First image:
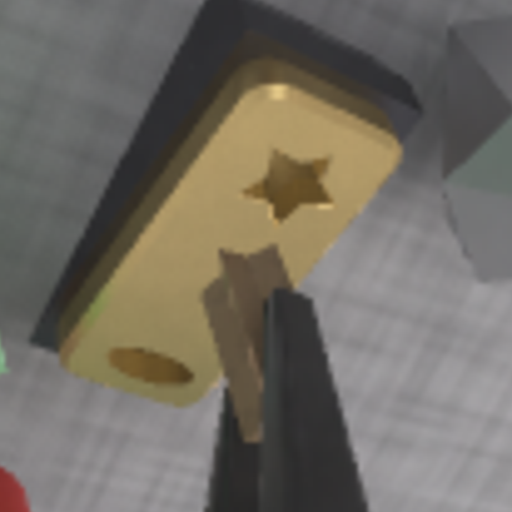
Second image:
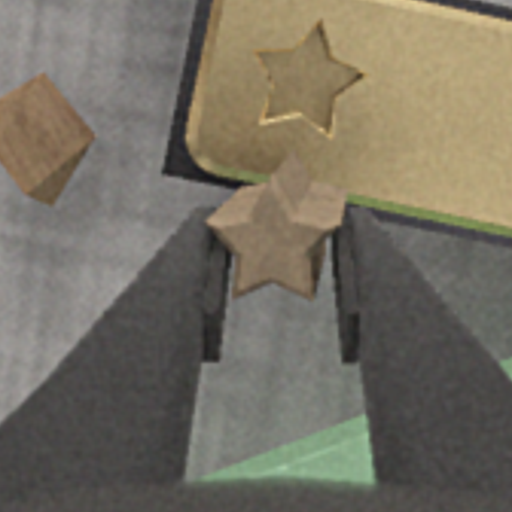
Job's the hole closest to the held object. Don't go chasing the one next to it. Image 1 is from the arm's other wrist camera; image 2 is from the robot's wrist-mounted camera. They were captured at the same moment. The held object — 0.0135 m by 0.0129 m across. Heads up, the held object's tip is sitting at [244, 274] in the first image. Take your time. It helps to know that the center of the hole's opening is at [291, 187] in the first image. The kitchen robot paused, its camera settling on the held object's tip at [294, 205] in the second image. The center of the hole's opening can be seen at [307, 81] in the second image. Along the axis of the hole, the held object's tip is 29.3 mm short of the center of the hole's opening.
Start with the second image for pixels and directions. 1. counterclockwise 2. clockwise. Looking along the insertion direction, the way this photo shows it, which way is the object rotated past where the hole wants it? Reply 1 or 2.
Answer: 1
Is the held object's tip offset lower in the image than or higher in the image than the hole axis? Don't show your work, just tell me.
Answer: lower
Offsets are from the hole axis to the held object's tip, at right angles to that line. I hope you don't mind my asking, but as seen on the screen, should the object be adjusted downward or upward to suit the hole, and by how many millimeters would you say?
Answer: Upward, 15 mm
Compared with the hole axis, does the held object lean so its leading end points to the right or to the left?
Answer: right
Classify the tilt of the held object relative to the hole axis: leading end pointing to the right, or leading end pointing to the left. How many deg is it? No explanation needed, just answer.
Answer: 7° right
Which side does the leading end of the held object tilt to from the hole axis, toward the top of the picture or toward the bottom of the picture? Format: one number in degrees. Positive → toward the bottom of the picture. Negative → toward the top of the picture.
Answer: +1
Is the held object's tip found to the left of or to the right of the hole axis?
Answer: left
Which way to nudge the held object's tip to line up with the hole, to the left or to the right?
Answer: right
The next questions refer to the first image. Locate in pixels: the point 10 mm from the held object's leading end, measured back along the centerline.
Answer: [259, 316]
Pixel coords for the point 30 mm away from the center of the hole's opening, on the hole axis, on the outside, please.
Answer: [327, 309]
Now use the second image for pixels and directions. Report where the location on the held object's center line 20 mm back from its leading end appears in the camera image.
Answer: [282, 227]
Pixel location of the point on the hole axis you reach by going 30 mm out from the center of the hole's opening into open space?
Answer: [321, 89]
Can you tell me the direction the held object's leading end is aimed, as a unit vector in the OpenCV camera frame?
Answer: [0.07, -0.14, 0.99]
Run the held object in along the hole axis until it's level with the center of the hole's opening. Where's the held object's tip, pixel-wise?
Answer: [284, 178]
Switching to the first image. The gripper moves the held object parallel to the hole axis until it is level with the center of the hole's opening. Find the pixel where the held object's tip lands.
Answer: [217, 155]
